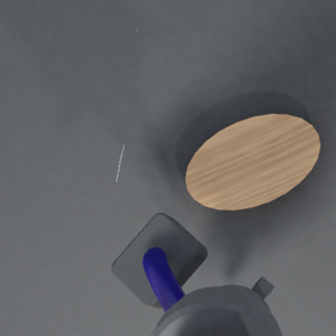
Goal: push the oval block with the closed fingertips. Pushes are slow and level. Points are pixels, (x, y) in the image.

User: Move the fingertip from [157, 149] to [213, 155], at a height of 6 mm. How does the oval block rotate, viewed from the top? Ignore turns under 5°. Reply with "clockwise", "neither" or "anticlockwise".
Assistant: neither
